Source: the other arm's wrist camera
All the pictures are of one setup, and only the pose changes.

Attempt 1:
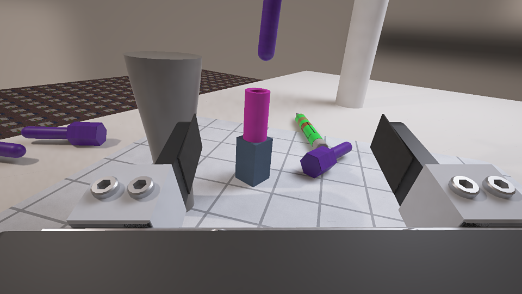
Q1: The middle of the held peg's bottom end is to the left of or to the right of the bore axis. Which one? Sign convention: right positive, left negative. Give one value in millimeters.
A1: 4.4

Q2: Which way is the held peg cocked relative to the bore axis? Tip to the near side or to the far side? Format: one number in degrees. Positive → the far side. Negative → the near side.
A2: -3

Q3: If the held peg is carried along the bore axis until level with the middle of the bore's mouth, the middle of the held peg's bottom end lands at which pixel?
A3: [262, 90]

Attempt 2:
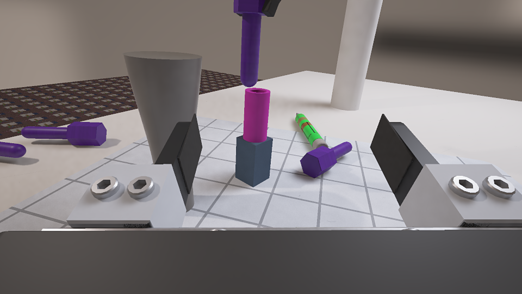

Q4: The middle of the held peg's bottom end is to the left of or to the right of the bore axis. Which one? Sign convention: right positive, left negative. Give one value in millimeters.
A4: -7.7

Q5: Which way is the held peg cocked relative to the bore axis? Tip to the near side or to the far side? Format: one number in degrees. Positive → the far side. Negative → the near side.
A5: 0

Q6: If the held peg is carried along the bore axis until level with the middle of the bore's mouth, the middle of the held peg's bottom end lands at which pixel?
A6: [248, 93]

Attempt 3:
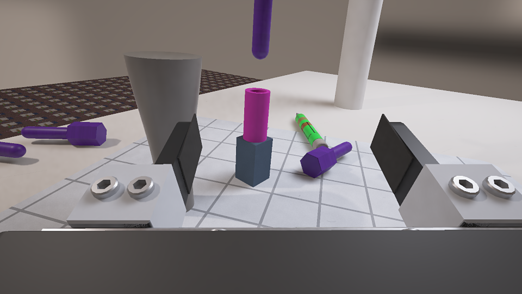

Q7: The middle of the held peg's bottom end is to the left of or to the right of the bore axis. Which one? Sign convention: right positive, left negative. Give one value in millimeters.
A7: 0.0

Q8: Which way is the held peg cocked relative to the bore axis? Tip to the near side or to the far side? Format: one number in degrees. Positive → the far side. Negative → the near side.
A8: 0

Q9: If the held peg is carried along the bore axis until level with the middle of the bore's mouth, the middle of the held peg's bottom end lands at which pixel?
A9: [257, 90]

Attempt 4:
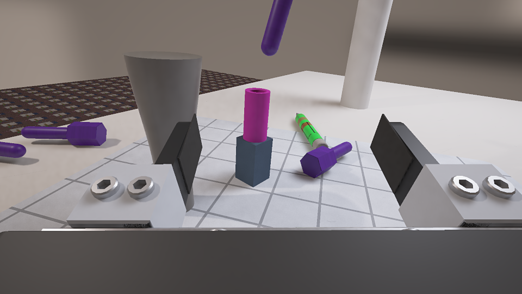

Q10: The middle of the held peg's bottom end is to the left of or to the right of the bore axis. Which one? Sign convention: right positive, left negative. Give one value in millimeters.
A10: 5.8

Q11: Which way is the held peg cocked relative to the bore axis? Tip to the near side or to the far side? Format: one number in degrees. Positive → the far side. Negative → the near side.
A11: -11

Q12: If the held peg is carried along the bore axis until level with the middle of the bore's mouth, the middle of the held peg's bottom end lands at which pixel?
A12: [264, 93]

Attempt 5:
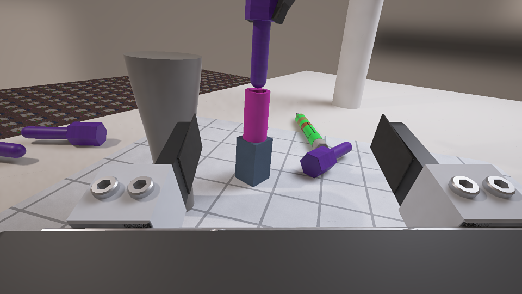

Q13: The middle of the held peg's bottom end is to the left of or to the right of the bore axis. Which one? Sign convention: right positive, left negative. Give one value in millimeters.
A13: 0.0

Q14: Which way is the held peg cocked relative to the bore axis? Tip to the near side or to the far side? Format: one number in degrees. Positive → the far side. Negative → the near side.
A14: 0

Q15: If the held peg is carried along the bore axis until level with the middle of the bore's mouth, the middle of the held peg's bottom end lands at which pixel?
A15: [257, 90]

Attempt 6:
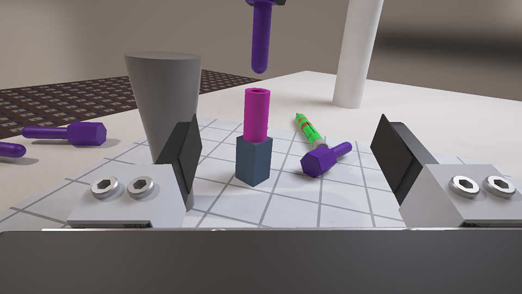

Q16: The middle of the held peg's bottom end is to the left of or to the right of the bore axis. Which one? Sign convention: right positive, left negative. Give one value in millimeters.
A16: 0.1

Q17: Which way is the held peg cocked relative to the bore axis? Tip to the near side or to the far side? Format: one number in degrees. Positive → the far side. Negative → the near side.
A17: 0

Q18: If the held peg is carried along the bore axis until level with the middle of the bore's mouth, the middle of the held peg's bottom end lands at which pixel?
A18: [257, 90]

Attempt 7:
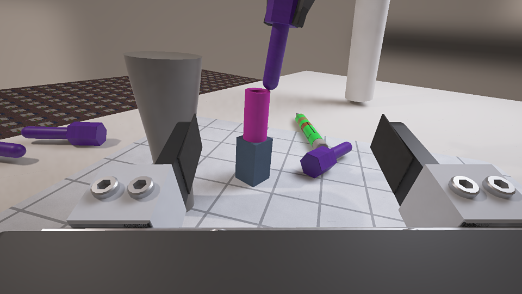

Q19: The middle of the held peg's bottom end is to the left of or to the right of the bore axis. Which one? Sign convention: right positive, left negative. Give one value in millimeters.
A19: 9.7

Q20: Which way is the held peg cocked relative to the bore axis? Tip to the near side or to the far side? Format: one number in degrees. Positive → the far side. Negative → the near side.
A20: -2

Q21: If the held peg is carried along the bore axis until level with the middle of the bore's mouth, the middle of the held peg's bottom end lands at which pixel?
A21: [269, 90]

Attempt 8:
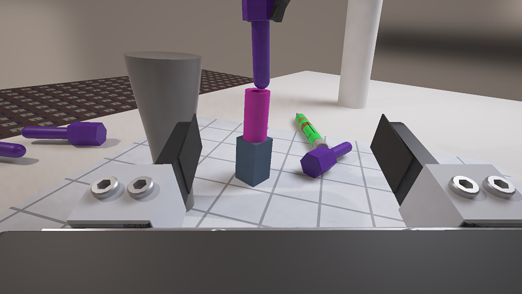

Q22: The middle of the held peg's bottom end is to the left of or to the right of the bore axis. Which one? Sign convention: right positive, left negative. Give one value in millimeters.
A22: 3.3

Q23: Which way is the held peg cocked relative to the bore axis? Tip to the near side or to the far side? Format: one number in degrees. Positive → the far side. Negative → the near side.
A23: 3

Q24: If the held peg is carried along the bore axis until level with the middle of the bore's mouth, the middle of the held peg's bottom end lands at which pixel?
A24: [261, 91]
